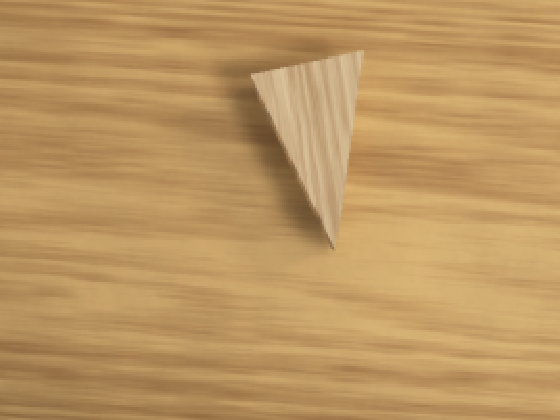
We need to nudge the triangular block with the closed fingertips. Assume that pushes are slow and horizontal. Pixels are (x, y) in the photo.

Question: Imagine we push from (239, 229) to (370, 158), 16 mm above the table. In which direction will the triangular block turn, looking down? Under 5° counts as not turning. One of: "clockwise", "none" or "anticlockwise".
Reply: anticlockwise
